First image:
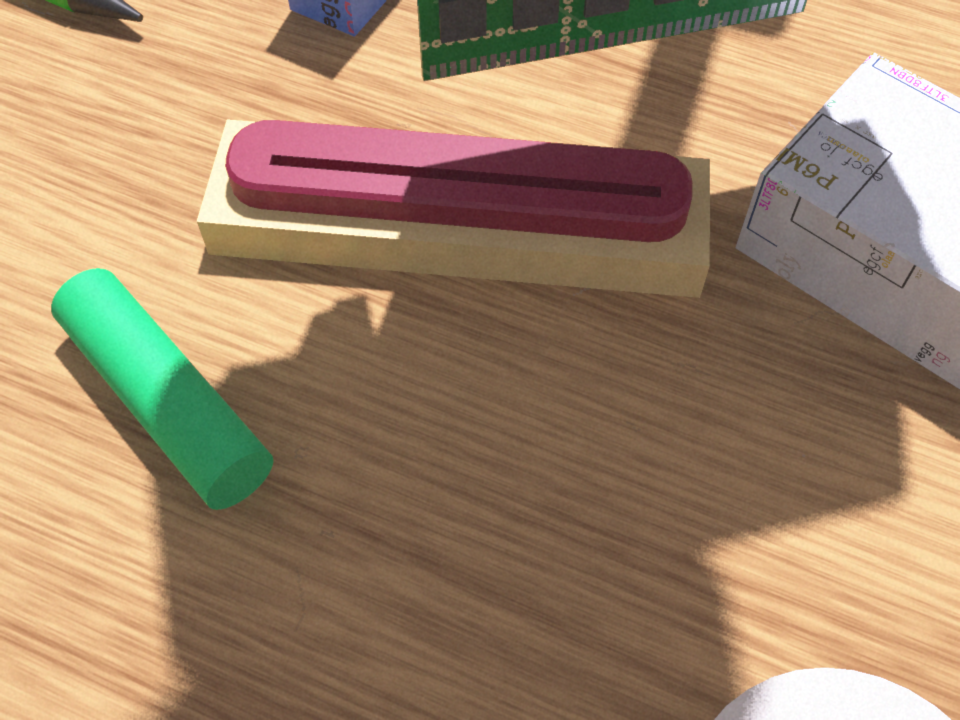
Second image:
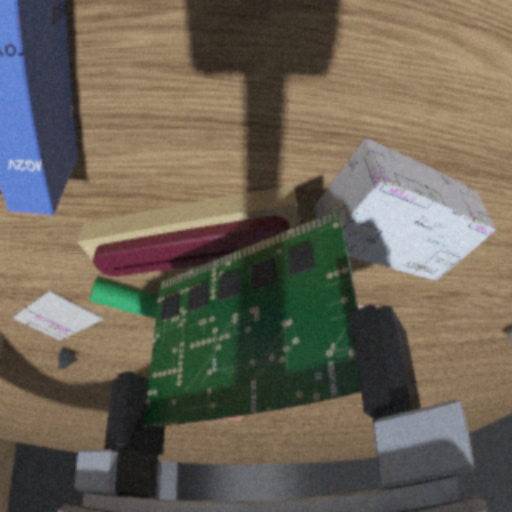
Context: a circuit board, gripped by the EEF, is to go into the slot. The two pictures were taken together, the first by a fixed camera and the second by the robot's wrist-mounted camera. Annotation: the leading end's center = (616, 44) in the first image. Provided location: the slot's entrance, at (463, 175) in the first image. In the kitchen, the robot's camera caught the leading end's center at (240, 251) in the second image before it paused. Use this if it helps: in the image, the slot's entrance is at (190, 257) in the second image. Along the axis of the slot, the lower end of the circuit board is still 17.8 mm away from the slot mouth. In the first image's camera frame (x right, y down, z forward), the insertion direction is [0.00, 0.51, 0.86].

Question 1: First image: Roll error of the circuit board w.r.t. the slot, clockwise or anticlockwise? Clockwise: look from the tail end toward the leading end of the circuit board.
Anticlockwise
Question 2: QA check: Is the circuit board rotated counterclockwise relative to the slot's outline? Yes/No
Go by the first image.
Yes
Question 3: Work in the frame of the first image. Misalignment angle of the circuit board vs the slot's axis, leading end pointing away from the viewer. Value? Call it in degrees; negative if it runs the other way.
0
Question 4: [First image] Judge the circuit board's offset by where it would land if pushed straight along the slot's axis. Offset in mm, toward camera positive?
-21 mm
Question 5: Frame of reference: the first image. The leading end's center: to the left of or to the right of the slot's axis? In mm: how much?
29 mm right
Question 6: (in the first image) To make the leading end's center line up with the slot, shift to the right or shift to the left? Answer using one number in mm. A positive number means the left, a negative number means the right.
29
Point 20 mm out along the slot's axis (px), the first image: (462, 106)
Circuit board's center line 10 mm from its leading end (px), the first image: (621, 4)
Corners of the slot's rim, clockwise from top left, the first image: (274, 154), (657, 186), (657, 197), (272, 165)
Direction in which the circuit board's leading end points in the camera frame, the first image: [0.00, 0.51, 0.86]
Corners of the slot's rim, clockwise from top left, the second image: (114, 267), (275, 243), (276, 247), (116, 270)
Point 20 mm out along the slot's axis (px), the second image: (187, 295)
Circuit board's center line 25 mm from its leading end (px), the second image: (240, 309)
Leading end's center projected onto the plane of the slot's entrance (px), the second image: (239, 215)
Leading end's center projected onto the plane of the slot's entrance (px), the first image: (607, 106)
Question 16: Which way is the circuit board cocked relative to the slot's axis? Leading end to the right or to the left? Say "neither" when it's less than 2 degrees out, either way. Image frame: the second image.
neither
